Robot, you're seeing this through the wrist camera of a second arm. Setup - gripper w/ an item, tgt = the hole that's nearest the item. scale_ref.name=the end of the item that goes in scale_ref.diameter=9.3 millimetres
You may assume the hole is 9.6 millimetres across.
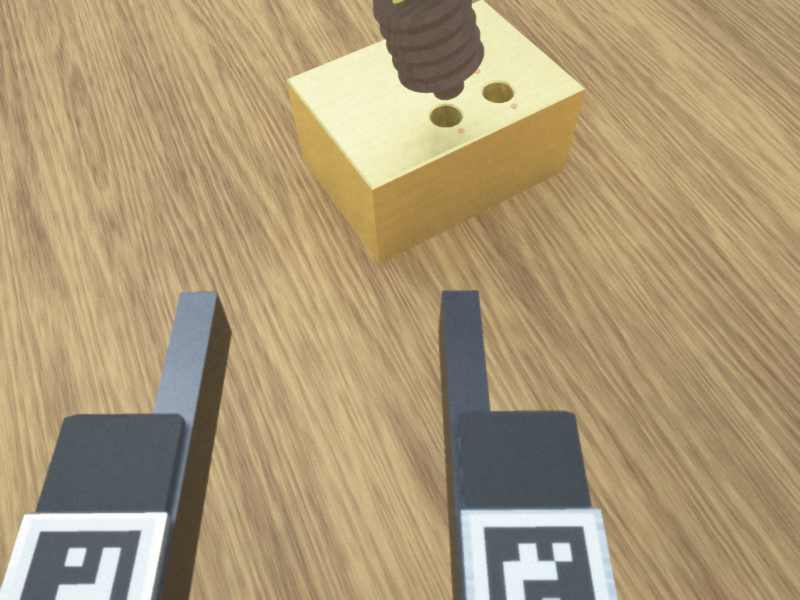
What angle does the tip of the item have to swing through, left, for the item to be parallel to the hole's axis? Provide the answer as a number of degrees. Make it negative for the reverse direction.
16

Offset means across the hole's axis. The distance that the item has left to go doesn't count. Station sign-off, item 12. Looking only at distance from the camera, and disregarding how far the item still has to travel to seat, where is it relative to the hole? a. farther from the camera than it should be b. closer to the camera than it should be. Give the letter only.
b

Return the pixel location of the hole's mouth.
x=445, y=115

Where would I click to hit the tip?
x=449, y=89

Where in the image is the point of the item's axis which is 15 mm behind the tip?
x=435, y=46

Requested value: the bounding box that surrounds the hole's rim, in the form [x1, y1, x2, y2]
[430, 104, 461, 126]

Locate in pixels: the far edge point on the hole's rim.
x=446, y=104

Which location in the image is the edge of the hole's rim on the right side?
x=461, y=115

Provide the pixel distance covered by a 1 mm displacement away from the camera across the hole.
2.3

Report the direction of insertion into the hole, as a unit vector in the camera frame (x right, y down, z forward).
[0.03, 0.53, 0.85]

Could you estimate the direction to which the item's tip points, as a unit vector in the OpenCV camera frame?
[0.31, 0.52, 0.80]

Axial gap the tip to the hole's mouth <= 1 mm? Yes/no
no

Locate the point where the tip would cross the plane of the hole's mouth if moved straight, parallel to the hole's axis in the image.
x=448, y=118

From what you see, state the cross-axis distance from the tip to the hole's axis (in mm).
1.5
